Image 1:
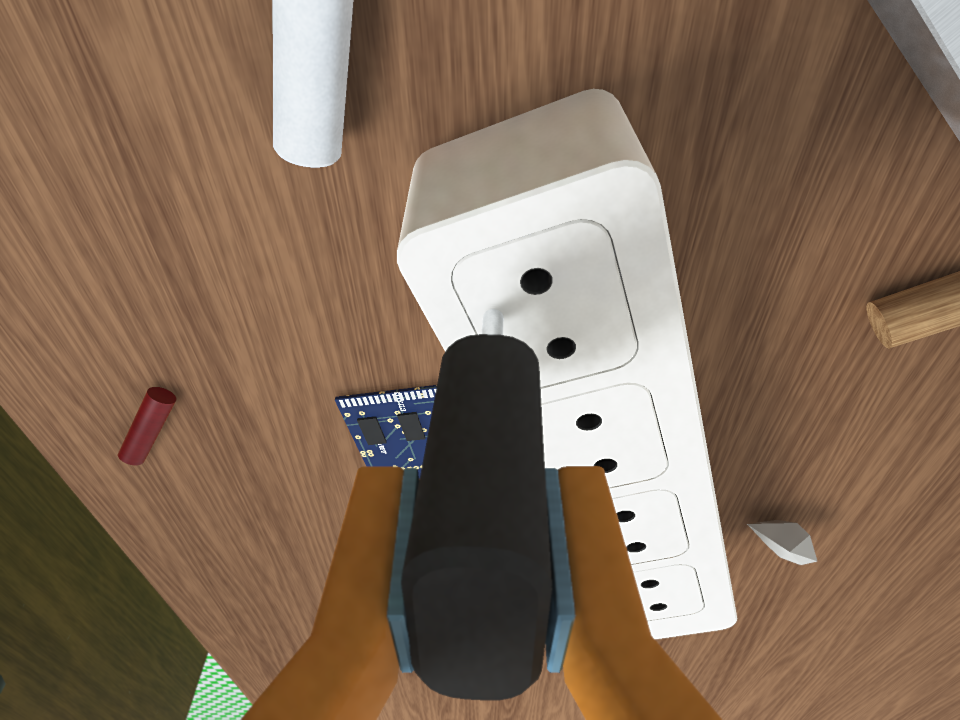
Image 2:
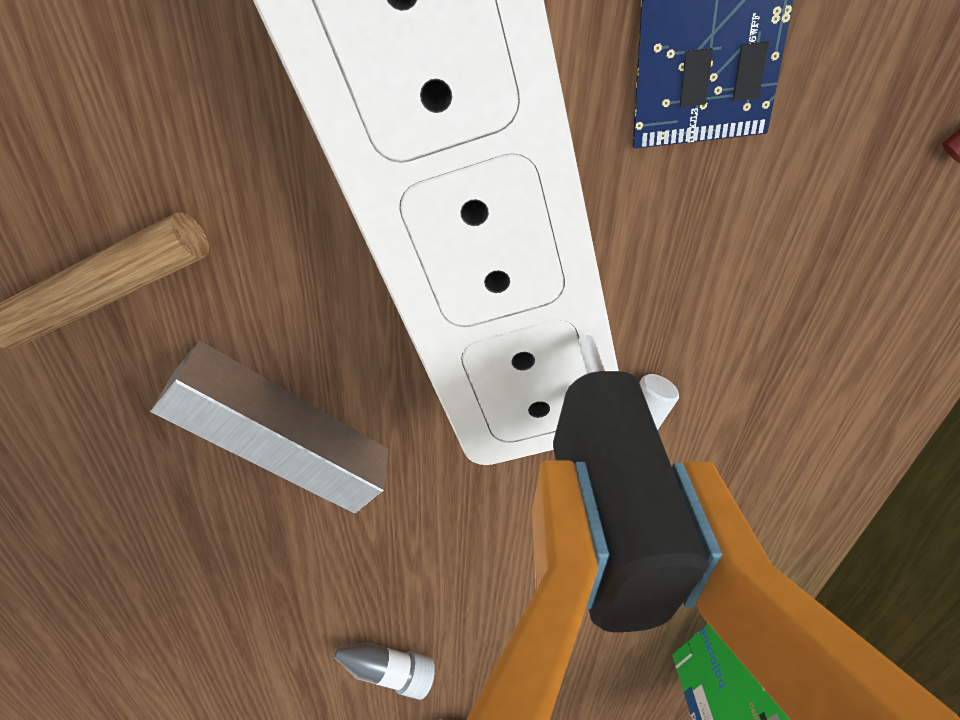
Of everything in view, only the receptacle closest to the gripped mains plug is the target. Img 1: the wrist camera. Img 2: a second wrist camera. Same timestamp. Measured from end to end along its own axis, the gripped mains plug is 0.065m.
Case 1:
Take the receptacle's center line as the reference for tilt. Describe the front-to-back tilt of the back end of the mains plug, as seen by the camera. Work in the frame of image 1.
Leaning toward the camera
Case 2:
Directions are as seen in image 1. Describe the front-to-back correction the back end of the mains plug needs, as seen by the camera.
Leaning away from the camera
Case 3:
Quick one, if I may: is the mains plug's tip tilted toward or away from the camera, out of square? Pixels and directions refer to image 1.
Away
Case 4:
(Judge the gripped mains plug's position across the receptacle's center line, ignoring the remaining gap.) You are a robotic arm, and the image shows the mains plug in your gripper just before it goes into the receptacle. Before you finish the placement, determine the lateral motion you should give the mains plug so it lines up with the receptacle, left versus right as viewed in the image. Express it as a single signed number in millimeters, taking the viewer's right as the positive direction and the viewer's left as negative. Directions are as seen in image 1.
+13 mm
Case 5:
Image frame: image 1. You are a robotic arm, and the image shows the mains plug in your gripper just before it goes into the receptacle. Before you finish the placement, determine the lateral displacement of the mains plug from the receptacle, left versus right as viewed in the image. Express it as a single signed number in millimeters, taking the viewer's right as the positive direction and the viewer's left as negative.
-13 mm
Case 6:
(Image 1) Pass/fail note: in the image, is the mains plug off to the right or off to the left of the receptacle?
Off to the left
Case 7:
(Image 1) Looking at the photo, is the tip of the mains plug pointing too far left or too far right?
It's pointing too far right.
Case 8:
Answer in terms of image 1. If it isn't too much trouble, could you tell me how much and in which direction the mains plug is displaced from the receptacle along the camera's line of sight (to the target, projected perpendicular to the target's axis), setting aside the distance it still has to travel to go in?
8 mm away from the camera
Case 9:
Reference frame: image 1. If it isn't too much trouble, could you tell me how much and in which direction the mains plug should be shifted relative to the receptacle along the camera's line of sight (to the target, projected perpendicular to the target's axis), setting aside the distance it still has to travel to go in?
8 mm toward the camera
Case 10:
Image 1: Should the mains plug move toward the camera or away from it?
toward
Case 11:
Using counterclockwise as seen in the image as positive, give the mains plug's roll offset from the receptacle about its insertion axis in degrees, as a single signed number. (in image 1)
-20
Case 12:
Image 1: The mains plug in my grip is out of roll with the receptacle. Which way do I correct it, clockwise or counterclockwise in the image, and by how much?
Counterclockwise, by 20°.
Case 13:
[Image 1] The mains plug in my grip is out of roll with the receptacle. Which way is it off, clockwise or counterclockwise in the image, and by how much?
Clockwise, by 20°.
